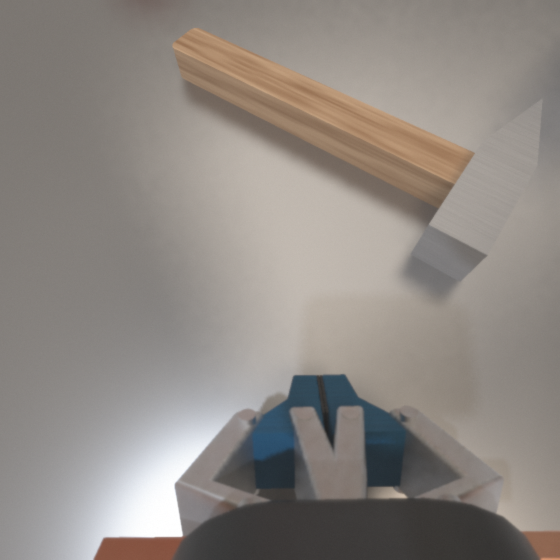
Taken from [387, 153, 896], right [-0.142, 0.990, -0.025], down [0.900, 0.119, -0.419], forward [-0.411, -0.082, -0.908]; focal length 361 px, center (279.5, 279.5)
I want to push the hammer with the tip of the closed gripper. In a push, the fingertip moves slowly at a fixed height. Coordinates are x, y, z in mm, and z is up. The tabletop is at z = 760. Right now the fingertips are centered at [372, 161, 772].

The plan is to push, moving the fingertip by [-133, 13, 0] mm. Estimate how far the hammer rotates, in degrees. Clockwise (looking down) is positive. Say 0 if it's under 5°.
40

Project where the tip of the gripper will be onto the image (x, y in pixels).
[373, 114]

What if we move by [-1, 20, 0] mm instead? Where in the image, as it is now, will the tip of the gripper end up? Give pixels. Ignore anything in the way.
[380, 405]

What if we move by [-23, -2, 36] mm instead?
[329, 290]
